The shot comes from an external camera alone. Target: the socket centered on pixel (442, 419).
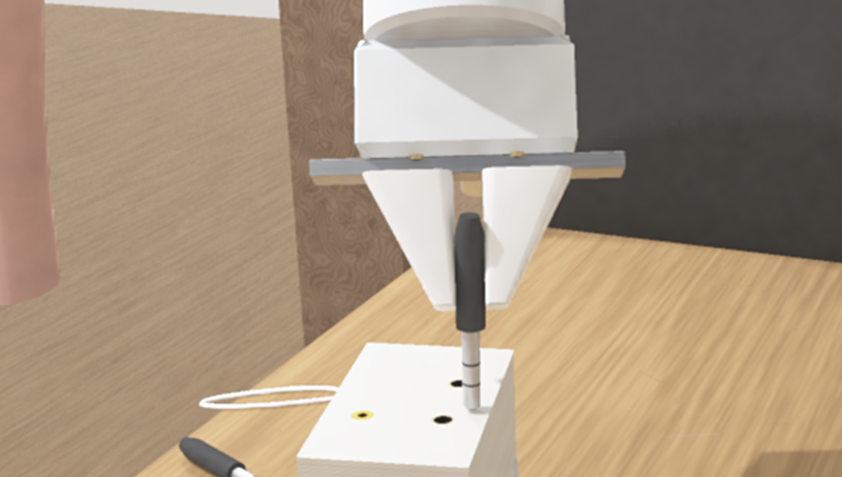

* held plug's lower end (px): (471, 407)
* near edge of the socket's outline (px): (443, 424)
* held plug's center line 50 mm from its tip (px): (470, 271)
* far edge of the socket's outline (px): (442, 415)
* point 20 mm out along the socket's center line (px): (440, 366)
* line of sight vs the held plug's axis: 65°
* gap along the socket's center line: 1.1 mm
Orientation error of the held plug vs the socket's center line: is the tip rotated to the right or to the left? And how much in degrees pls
left, 1°
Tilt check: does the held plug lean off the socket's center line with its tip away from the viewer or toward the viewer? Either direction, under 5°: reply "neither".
neither
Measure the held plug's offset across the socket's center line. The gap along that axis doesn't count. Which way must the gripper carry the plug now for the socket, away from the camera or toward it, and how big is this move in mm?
Toward the camera, 6.3 mm.
